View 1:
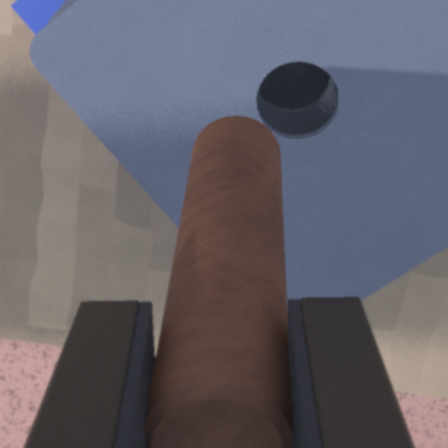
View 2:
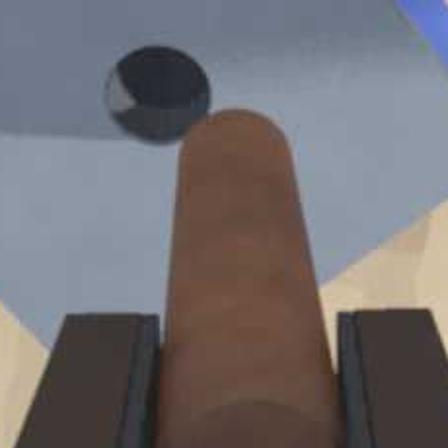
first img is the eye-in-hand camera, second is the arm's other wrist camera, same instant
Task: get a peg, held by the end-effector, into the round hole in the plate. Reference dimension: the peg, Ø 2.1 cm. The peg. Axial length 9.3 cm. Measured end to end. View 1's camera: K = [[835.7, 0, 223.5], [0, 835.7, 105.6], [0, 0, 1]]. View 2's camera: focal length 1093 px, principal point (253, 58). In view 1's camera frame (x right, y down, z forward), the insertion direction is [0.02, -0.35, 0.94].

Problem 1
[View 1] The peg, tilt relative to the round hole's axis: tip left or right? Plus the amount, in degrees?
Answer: right, 1°
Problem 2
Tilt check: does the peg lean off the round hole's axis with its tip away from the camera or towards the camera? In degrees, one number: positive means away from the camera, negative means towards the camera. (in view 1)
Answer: -2
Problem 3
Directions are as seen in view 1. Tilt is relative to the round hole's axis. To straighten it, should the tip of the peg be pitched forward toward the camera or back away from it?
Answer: The tip should be pitched back away from the camera.
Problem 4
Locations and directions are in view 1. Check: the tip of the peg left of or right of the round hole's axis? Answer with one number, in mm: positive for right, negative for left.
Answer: -16.6
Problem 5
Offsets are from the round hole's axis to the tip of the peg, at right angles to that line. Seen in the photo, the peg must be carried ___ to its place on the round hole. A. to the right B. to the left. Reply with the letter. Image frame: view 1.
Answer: A
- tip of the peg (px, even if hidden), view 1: (236, 153)
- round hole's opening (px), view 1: (297, 101)
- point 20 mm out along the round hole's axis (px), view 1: (302, 128)
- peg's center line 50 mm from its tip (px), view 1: (228, 273)
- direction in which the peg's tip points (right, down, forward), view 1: [0.04, -0.39, 0.92]
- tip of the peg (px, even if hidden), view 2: (235, 160)
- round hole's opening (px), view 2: (158, 96)
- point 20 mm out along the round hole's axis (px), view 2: (151, 130)
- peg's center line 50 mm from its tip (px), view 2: (242, 285)
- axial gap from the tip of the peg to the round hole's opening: 36.0 mm
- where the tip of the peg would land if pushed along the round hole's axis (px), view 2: (235, 95)
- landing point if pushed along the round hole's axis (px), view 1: (237, 101)
